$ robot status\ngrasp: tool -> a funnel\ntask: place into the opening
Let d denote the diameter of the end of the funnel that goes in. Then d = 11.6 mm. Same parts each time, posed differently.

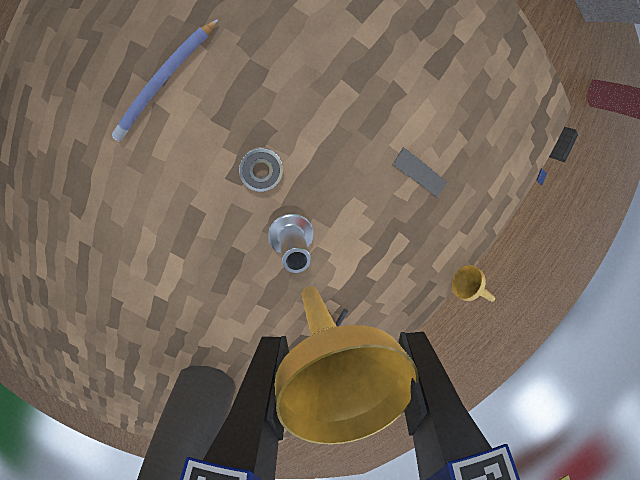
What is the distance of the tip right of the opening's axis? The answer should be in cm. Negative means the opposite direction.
+0.30

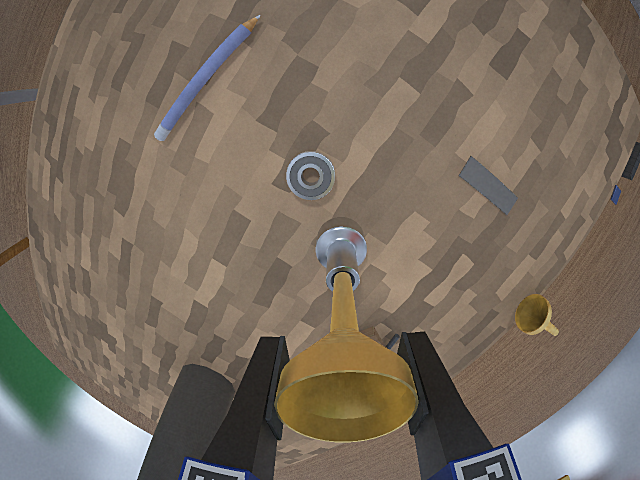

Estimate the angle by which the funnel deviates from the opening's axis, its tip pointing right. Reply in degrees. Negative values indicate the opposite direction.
0

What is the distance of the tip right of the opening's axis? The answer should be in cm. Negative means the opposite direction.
-0.01

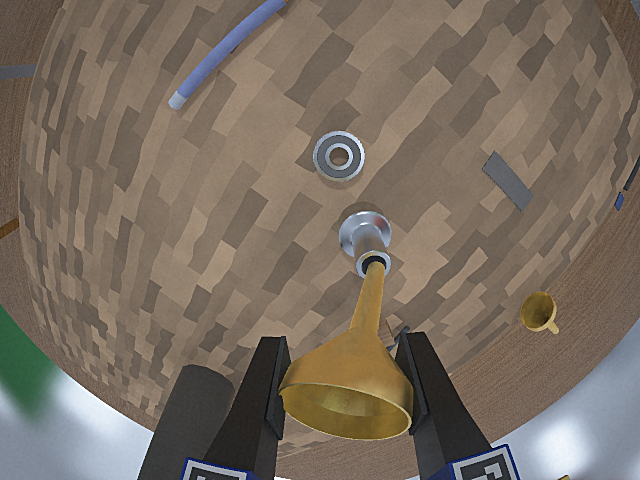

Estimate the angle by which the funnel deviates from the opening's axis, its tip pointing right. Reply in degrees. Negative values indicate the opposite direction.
+15

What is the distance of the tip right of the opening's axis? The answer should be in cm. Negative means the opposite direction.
+0.09

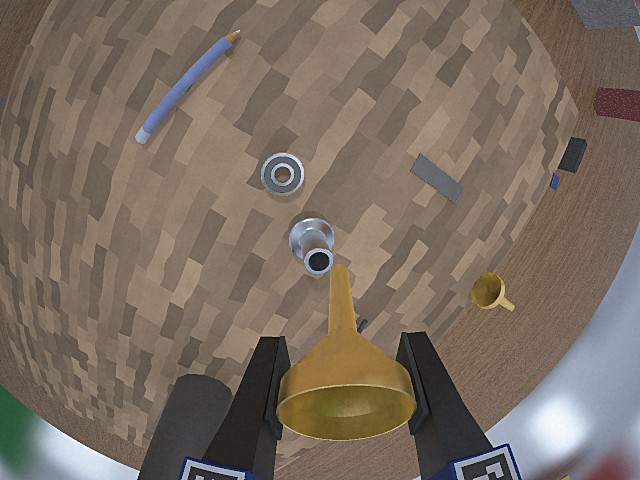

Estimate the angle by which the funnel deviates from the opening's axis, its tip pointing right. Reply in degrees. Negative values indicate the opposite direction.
+11

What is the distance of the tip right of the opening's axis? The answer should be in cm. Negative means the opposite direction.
+0.90

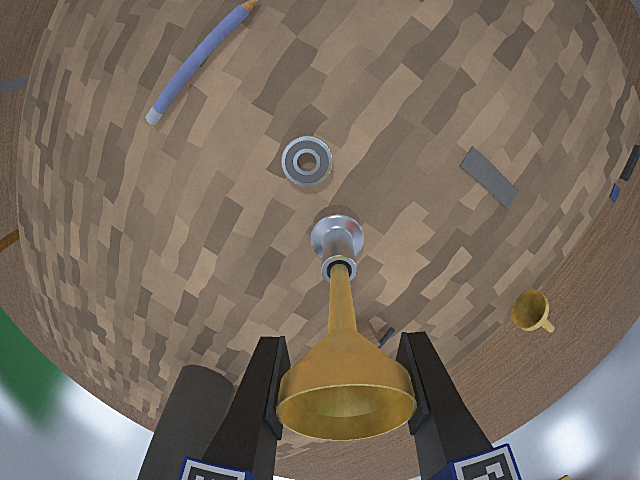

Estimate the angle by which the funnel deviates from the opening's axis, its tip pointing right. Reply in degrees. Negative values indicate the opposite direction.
0

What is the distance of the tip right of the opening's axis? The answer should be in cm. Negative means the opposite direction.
0.00

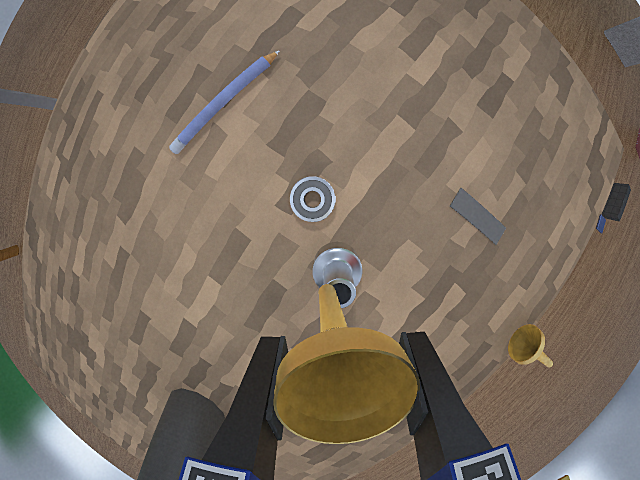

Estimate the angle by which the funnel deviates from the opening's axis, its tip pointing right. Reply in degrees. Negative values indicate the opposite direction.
-5

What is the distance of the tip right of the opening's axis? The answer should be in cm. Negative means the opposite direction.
-0.70

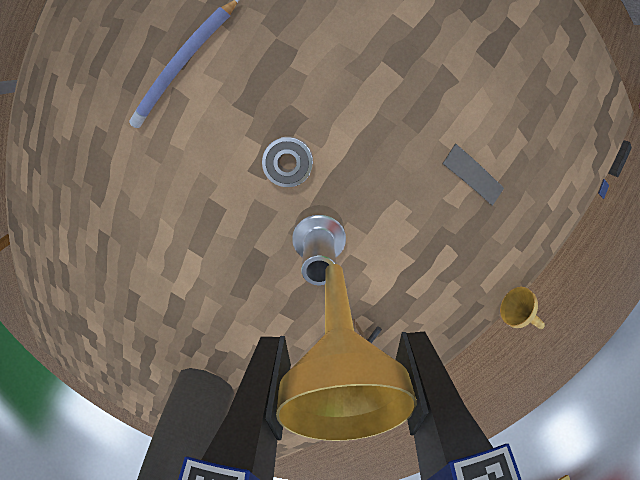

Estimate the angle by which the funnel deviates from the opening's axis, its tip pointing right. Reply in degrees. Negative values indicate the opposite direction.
0

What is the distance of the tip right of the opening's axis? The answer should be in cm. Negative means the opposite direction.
+0.79

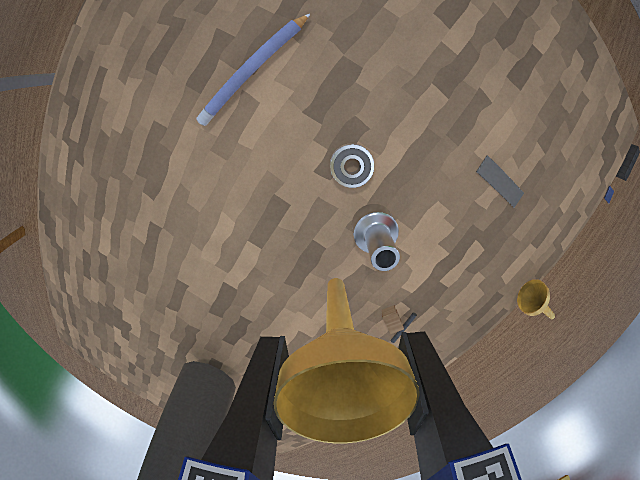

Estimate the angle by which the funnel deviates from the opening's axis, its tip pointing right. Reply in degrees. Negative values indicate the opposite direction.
-4

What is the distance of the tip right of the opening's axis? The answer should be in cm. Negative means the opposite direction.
-3.20
